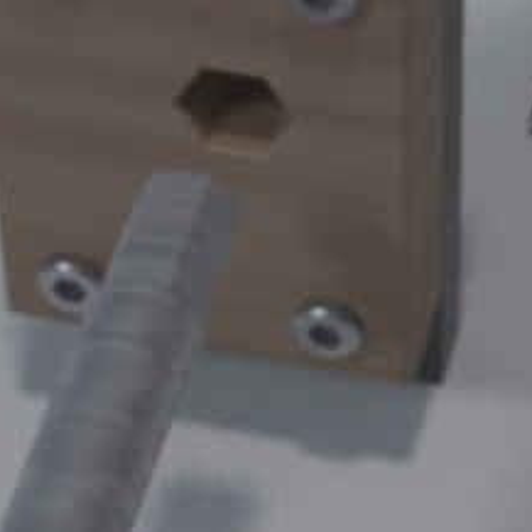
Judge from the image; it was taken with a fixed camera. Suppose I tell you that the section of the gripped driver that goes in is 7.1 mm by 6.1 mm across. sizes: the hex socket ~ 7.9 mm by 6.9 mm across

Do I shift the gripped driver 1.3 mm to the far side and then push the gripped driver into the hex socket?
No. Swing the gripped driver's tail end 2° to the near side, pivoting on its tip. Twist it 5° clockwise, as seen from its tail end. Then make that move, and push it straight in.
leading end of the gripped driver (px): (193, 200)
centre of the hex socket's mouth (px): (234, 113)
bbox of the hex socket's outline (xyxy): [178, 71, 290, 155]
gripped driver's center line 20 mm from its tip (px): (95, 453)
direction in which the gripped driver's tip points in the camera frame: [0.20, -0.67, 0.71]
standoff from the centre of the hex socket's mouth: 9.2 mm
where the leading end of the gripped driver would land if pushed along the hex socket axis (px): (234, 99)
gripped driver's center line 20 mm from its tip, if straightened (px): (93, 444)
